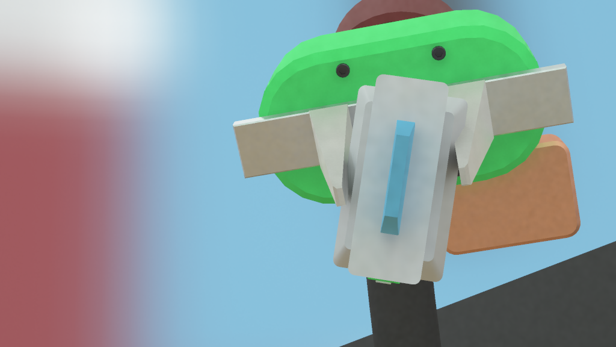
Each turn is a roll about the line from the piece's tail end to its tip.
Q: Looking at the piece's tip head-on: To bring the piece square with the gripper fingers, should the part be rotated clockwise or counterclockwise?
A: counterclockwise

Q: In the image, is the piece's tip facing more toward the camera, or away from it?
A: toward
